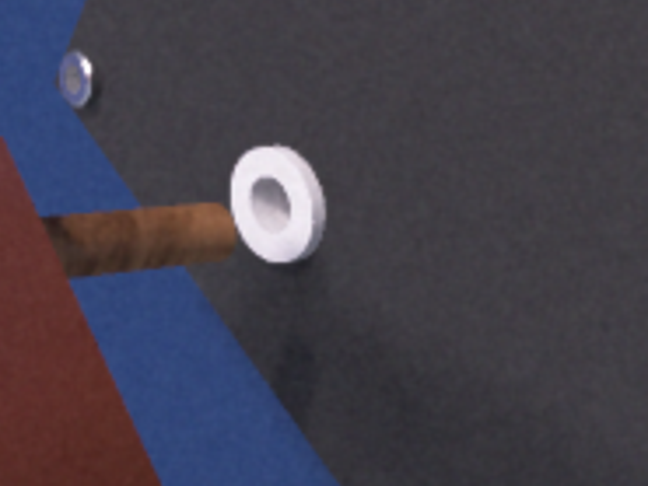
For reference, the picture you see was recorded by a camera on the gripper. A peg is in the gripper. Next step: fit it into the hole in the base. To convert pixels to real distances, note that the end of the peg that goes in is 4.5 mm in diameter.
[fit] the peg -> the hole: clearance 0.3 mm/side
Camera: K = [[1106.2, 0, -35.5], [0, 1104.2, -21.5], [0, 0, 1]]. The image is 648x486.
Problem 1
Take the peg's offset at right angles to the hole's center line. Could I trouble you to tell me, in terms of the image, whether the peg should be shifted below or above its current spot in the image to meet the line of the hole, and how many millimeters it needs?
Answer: Above, 1.4 mm

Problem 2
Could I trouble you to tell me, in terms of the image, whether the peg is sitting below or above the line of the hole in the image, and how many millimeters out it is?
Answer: Below, 1.4 mm

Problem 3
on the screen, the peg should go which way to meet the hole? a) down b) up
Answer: b

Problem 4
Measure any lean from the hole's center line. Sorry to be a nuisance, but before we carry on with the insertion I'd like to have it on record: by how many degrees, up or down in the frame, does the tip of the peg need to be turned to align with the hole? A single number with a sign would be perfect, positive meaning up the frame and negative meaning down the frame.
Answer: +3°

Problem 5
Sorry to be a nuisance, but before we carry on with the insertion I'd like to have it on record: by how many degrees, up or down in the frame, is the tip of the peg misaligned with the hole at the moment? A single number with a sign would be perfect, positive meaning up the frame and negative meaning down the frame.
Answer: -3°

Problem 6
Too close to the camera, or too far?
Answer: Too close.

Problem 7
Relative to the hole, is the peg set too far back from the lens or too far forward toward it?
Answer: Too far forward toward the lens, 6.0 mm.
